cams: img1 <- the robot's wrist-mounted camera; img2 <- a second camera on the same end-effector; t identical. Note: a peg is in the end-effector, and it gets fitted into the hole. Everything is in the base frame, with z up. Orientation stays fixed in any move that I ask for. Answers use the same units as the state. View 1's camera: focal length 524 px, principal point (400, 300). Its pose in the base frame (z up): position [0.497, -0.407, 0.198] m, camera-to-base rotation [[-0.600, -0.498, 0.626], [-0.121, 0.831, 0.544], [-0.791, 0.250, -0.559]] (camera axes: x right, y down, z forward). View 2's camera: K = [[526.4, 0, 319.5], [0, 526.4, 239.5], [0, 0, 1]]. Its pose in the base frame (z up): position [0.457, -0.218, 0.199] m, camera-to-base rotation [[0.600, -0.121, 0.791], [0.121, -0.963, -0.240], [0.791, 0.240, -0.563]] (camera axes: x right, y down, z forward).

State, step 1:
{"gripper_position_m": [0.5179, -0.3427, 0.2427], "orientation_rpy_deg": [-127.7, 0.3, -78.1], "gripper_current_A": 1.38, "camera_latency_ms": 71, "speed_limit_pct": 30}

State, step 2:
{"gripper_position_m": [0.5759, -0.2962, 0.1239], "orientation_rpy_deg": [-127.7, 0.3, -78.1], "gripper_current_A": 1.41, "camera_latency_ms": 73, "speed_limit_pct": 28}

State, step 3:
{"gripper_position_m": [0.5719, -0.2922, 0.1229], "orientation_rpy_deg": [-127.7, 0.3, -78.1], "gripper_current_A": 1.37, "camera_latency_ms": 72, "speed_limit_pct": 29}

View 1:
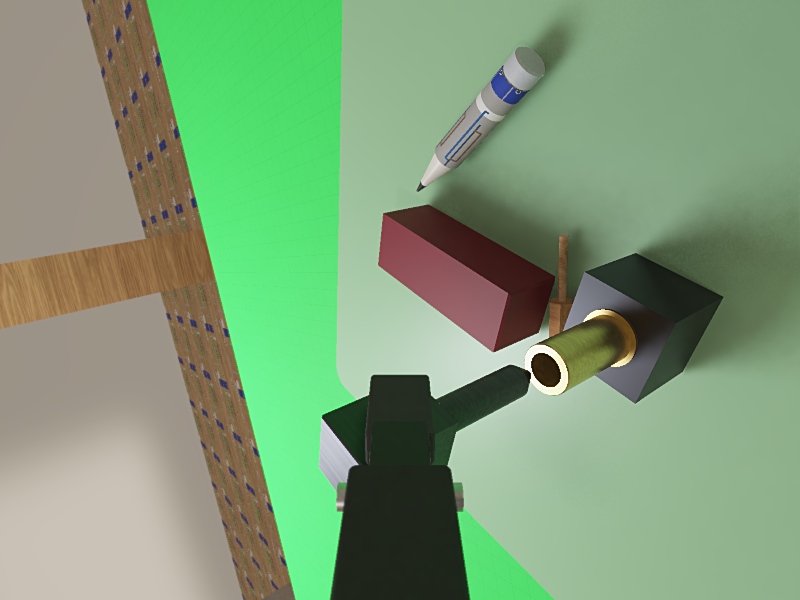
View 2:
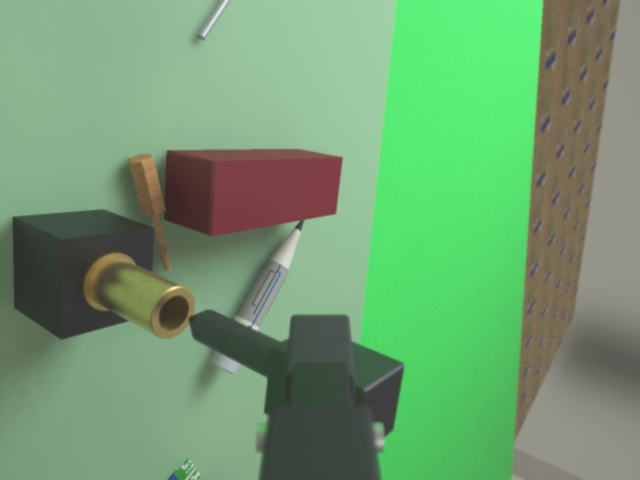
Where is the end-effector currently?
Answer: [0.5719, -0.2922, 0.1229]
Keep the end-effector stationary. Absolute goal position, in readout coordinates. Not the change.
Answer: [0.5719, -0.2922, 0.1229]
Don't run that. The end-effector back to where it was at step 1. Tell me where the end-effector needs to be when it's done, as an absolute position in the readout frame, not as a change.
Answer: [0.5179, -0.3427, 0.2427]
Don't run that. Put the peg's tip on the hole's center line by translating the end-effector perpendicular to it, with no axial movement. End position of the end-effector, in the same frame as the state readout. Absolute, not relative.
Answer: [0.5703, -0.2921, 0.1229]
